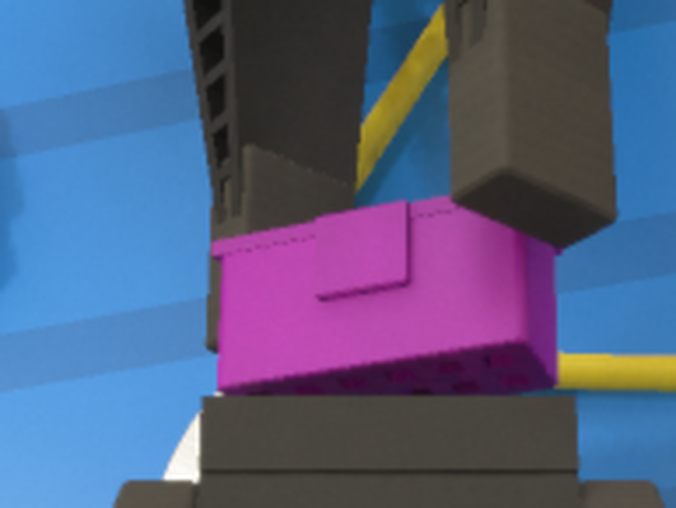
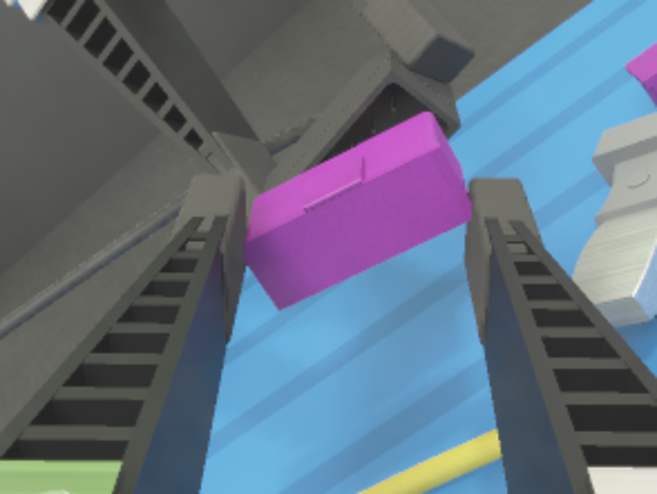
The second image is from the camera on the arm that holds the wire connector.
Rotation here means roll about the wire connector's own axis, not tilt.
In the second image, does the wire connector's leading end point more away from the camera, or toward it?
away
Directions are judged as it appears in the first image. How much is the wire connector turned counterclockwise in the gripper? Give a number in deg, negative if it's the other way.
-29
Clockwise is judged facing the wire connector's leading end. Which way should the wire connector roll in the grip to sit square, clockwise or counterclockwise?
counterclockwise
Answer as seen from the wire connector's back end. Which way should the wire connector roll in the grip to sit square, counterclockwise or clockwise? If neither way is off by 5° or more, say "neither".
clockwise
